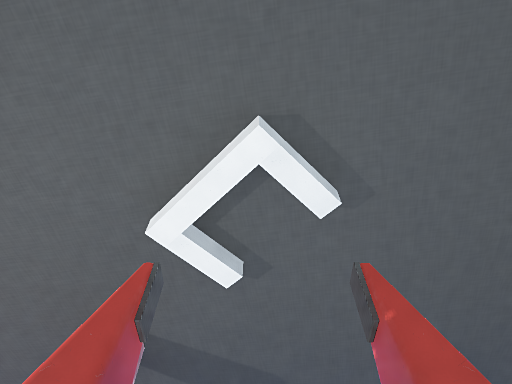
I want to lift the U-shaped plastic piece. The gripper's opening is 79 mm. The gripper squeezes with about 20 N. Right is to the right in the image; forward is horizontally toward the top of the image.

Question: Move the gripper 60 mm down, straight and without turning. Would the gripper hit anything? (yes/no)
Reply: no

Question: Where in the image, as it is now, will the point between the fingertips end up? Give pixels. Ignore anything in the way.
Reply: (256, 194)

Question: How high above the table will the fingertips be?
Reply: 119 mm

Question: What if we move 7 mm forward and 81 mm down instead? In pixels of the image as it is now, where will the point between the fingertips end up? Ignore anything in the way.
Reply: (256, 166)

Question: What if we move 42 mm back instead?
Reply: (256, 335)

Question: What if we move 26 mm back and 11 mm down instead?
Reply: (256, 294)

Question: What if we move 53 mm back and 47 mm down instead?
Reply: (256, 278)

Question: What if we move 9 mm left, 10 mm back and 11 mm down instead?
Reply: (236, 270)

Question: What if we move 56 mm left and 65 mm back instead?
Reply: (147, 364)

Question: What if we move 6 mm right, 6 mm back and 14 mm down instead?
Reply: (270, 260)
